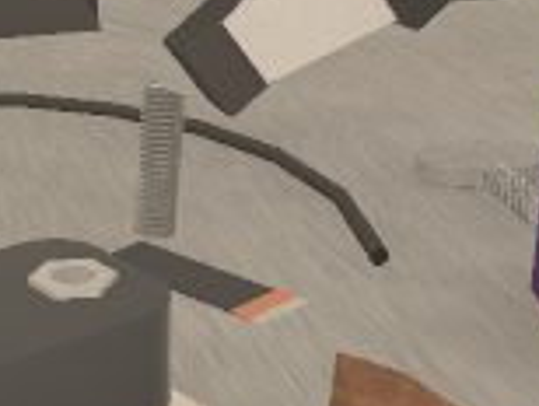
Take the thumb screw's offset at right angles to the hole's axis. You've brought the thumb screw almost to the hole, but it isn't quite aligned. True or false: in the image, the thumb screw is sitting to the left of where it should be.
False
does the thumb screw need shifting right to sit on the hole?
no
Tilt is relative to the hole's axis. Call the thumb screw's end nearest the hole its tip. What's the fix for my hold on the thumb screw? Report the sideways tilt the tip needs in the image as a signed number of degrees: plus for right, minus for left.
3°
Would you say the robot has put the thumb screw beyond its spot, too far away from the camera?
Yes
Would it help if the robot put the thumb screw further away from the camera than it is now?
No
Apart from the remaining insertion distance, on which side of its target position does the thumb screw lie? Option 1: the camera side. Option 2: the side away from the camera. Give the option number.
2
